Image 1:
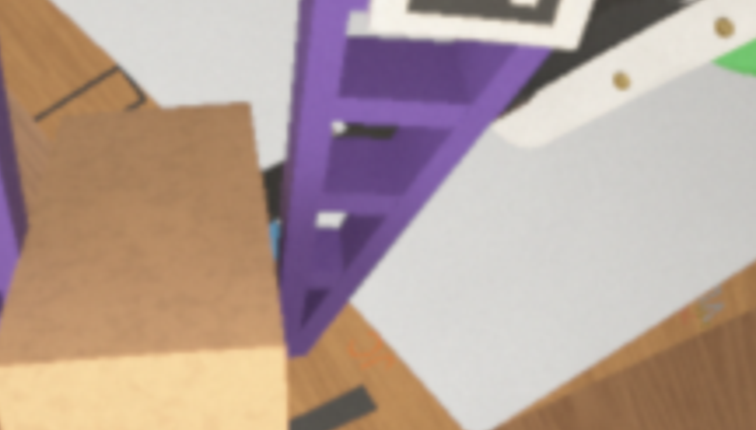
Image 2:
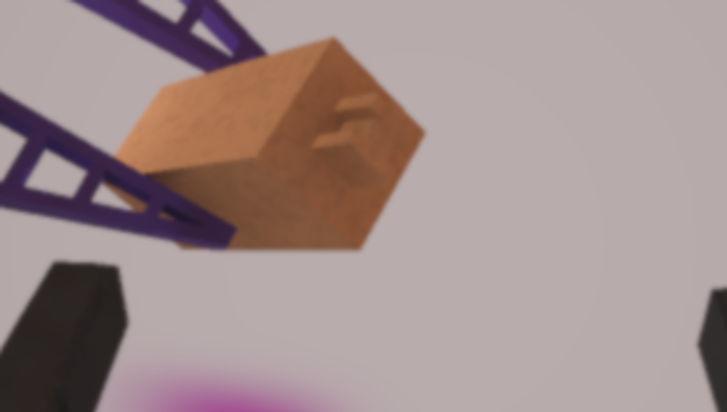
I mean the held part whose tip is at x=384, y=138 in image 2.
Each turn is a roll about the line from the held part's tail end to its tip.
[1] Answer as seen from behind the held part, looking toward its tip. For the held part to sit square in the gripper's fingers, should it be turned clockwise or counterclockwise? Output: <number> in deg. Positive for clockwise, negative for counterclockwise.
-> 4
